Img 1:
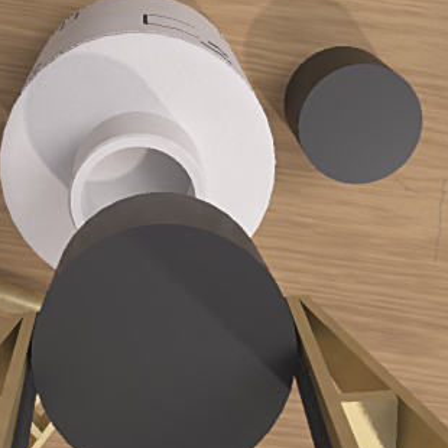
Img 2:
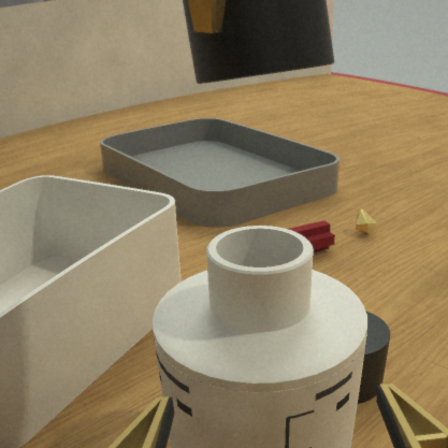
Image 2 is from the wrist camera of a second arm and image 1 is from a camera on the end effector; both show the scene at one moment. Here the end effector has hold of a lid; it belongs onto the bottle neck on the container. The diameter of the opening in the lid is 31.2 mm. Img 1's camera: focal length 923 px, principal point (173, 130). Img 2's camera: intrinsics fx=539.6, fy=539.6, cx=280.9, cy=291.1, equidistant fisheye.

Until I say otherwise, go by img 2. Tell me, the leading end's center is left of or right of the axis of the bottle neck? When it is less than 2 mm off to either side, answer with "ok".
ok
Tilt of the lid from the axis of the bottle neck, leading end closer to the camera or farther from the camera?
closer
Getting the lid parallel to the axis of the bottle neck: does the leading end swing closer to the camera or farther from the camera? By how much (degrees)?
farther, 6.0 degrees
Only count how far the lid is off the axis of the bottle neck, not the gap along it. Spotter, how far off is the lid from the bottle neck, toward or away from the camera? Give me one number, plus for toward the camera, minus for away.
-3.3 mm
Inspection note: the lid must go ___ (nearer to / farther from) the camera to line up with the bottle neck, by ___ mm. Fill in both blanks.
Nearer to, 3.3 mm
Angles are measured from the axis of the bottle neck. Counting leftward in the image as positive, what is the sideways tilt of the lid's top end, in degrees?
8.9°
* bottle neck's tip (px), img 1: (138, 201)
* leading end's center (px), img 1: (160, 299)
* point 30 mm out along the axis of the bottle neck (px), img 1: (138, 260)
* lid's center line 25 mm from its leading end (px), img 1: (164, 349)
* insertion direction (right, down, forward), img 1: [-0.04, -0.27, 0.96]
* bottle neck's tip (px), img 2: (259, 246)
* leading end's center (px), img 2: (265, 72)
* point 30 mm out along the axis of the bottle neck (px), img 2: (259, 141)
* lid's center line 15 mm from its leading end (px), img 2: (256, 14)
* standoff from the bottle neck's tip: 47.4 mm
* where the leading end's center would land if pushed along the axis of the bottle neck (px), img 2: (264, 241)
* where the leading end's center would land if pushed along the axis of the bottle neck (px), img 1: (154, 197)
